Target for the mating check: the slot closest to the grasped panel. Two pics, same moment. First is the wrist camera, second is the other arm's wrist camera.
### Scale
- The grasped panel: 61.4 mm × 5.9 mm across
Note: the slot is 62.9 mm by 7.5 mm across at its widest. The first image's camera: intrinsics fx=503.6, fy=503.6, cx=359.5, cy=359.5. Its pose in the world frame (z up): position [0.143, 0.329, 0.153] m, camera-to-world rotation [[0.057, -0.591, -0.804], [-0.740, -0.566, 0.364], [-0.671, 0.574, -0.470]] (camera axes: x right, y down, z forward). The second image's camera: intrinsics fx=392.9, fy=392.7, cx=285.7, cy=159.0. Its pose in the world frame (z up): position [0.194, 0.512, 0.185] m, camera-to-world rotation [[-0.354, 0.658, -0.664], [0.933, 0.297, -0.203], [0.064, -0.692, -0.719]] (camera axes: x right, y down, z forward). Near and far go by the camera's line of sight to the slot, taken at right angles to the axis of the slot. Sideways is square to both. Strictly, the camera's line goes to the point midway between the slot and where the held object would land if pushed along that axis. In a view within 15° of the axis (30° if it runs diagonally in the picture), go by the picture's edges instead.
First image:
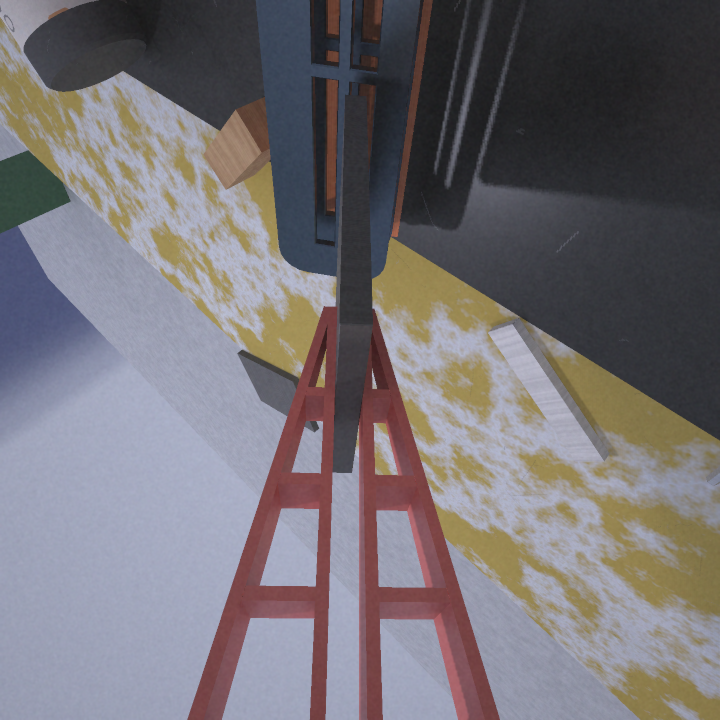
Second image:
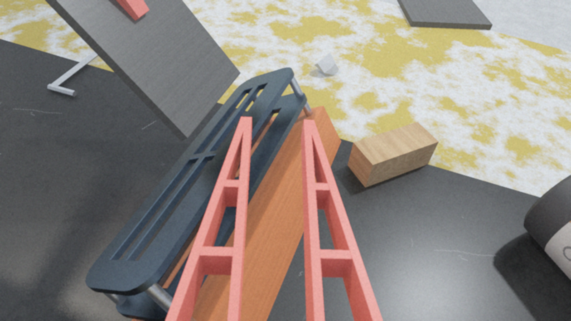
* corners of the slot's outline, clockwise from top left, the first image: (350, 82), (375, 86), (362, 251), (343, 248)
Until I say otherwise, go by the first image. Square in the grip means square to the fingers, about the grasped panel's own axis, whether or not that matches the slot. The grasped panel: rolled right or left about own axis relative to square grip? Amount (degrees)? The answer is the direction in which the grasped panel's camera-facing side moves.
0 degrees
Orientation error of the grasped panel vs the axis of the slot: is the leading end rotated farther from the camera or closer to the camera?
farther
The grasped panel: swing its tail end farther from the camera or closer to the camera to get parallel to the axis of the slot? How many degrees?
farther, 3 degrees
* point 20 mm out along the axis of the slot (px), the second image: (206, 88)
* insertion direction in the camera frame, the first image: [0.17, -0.79, 0.59]
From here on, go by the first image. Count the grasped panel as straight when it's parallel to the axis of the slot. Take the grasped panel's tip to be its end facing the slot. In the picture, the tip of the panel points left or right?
left
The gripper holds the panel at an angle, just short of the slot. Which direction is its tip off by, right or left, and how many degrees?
Left, 10 degrees
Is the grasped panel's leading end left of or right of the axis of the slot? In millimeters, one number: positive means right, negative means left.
-1
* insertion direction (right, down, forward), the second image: [0.45, 0.74, 0.50]
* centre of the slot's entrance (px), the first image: (357, 179)
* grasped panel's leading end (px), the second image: (213, 104)
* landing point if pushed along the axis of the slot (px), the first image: (355, 171)
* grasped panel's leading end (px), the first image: (349, 191)
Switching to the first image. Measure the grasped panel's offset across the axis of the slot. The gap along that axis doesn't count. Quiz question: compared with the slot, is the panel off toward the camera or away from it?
Toward it
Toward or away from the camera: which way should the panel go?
Away from the camera
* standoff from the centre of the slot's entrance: 11 mm
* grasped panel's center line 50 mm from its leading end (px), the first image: (348, 303)
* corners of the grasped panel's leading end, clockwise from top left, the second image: (234, 76), (241, 73), (187, 138), (181, 141)
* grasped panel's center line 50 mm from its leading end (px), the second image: (147, 29)
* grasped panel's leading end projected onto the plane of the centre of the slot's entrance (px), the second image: (224, 120)
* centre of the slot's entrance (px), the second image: (225, 117)
